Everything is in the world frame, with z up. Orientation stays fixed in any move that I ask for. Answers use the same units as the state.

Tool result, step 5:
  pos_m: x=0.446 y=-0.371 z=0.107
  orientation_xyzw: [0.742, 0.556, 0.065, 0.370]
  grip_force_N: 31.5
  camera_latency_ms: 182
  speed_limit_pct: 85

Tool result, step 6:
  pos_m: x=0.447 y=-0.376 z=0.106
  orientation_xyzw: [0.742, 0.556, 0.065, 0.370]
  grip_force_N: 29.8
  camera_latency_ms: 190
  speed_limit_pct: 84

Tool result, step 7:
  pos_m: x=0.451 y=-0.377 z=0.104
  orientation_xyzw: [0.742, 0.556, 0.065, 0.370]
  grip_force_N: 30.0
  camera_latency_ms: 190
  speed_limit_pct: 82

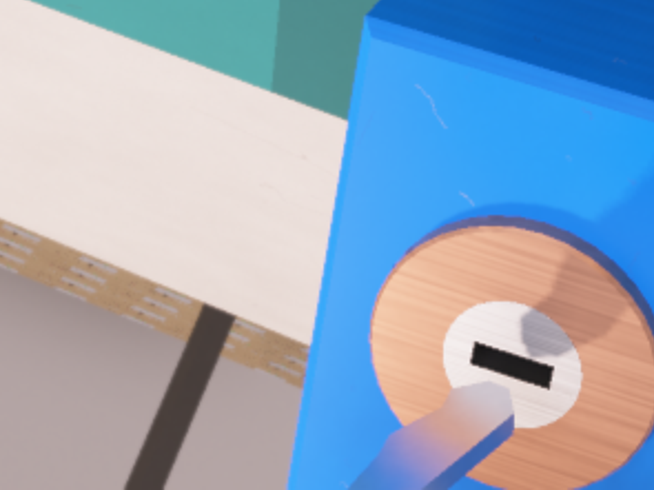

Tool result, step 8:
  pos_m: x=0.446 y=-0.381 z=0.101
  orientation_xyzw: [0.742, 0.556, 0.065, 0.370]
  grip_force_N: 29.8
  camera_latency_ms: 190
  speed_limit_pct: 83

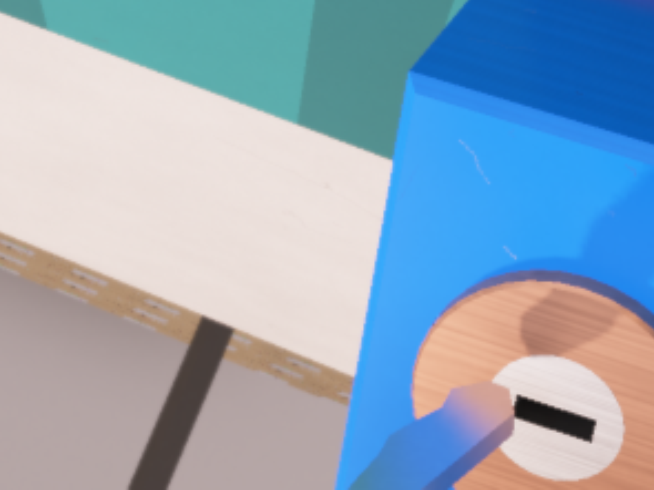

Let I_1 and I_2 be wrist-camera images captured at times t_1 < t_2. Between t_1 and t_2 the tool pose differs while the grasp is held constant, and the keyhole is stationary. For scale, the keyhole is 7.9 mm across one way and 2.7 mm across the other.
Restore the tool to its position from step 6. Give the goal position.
x=0.447 y=-0.376 z=0.106
